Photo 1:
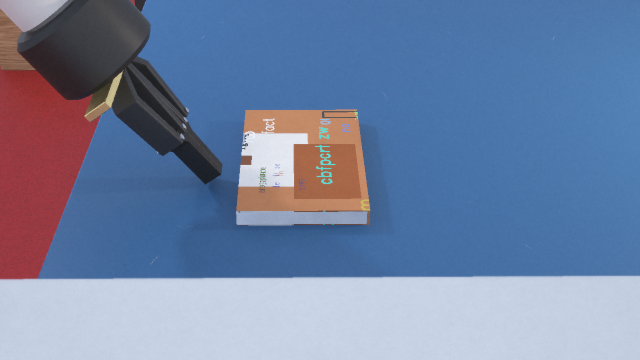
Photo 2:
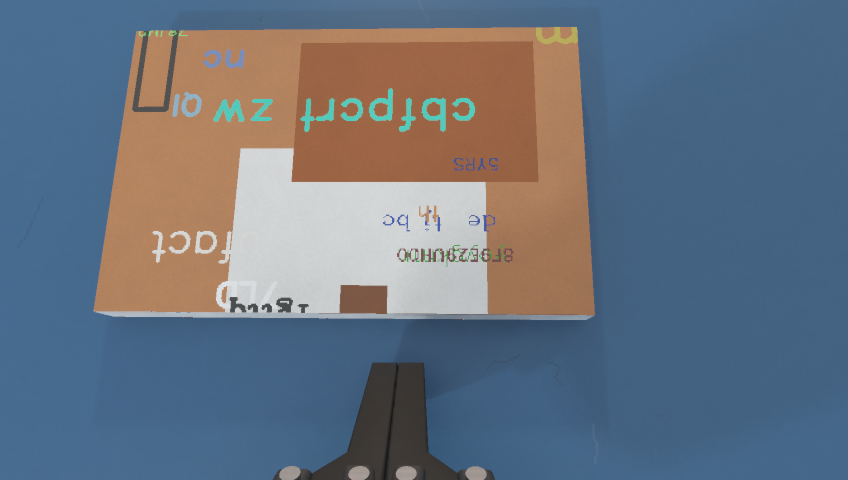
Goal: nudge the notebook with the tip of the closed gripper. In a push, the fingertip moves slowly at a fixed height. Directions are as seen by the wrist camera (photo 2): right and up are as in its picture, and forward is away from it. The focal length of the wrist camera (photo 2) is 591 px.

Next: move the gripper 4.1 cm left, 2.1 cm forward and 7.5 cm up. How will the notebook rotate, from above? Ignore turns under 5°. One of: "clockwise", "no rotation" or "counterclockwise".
clockwise

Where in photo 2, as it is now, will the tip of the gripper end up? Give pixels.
(279, 146)

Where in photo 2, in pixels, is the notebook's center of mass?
(350, 169)

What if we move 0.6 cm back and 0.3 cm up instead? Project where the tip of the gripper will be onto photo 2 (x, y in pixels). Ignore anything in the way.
(398, 379)

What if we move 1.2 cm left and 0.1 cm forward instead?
(358, 384)

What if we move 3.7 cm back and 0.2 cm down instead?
(392, 430)
